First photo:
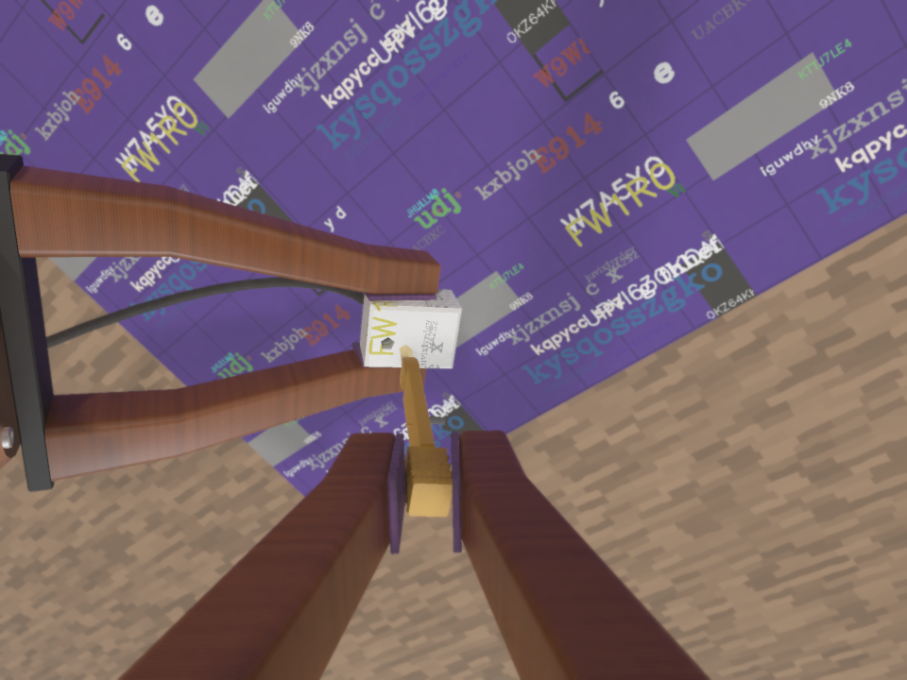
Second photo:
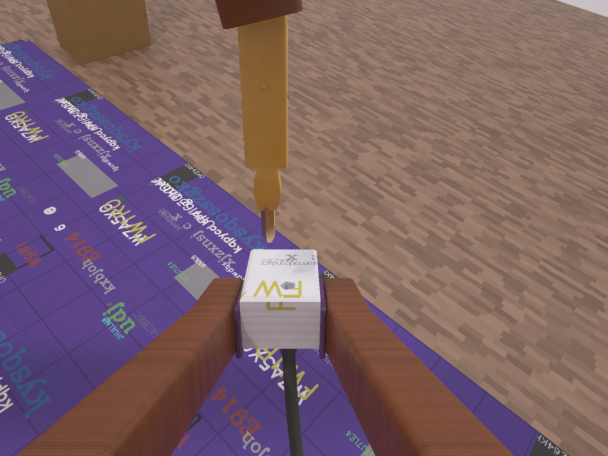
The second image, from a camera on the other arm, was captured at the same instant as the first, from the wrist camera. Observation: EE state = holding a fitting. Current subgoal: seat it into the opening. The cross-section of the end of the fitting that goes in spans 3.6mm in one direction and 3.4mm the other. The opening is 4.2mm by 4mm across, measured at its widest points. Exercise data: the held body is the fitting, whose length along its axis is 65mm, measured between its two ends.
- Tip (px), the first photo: (404, 347)
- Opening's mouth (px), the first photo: (387, 343)
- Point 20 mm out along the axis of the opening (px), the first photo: (397, 376)
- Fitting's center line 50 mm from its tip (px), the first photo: (423, 453)
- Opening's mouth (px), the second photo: (287, 285)
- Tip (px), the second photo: (269, 241)
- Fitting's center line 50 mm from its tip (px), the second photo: (262, 32)
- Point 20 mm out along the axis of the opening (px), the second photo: (287, 215)
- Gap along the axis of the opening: 11.6 mm
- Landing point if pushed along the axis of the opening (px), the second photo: (270, 279)
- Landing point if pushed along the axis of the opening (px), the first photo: (398, 329)

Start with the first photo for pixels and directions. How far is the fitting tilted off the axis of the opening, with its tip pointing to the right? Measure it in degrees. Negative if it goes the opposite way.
4

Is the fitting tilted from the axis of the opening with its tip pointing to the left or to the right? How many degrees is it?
Right, 4 degrees

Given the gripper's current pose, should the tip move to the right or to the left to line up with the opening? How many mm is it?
Left, 4.5 mm

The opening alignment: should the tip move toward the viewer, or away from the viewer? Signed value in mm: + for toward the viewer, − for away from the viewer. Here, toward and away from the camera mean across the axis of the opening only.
-3.4

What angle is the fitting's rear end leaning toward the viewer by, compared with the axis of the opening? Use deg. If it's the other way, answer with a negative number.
1

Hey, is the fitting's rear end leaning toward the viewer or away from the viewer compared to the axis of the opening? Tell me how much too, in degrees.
Toward, 1 degree
